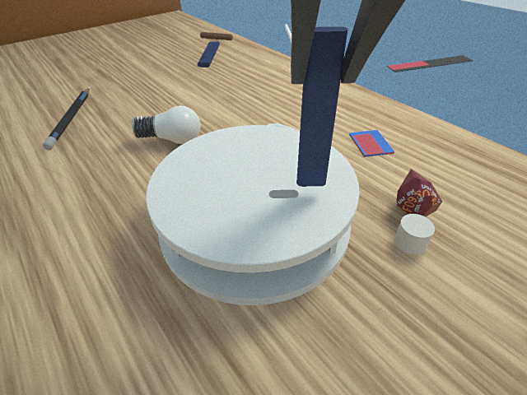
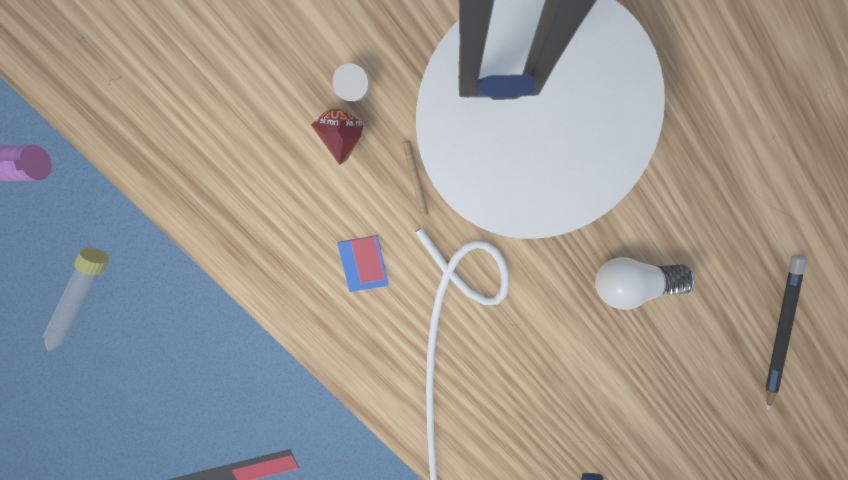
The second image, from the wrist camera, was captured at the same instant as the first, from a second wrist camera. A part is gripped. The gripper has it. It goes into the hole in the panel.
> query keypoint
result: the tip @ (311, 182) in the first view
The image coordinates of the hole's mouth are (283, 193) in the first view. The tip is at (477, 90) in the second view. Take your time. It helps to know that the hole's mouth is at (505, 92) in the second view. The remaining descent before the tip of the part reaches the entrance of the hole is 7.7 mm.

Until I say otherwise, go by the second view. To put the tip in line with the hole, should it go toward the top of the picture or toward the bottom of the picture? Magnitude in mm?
0.4 mm down
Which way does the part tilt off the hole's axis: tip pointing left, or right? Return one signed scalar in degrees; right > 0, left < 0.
0
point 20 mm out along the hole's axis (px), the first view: (284, 162)
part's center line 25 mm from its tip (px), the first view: (315, 140)
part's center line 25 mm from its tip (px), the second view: (485, 89)
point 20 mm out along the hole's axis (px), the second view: (514, 90)
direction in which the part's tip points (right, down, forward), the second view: [0.00, -0.32, 0.95]
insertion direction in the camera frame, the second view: [0.00, -0.31, 0.95]
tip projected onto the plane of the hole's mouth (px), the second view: (475, 91)
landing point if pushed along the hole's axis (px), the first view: (309, 194)
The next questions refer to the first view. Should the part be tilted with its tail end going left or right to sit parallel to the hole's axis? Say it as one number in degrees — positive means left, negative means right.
0
